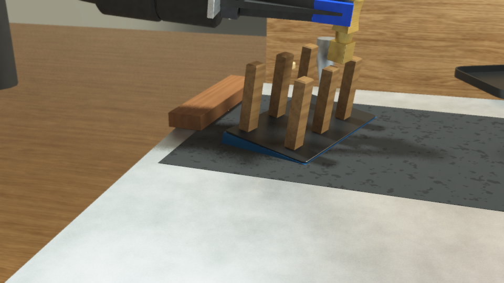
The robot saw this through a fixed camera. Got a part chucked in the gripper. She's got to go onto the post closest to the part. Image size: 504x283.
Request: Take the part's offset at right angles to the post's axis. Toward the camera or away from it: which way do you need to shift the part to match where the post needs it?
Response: Toward
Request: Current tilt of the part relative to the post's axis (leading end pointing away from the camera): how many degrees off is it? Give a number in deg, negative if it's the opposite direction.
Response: 0
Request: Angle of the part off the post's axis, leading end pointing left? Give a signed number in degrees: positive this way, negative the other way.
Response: 0
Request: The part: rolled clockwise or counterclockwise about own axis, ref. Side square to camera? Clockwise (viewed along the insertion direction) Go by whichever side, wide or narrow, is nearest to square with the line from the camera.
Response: clockwise
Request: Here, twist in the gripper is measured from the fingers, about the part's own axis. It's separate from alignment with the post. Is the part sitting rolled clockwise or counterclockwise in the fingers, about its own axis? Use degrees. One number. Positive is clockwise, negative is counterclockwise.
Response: 25
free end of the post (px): [331, 67]
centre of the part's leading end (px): [339, 59]
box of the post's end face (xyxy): [324, 65, 338, 70]
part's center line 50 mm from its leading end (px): [348, 9]
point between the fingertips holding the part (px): [352, 11]
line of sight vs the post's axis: 74°
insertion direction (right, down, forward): [-0.12, 0.90, 0.42]
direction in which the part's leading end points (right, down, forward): [-0.12, 0.90, 0.42]
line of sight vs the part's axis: 74°
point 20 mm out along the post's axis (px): [335, 47]
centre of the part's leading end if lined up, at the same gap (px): [332, 62]
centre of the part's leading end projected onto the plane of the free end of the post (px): [338, 64]
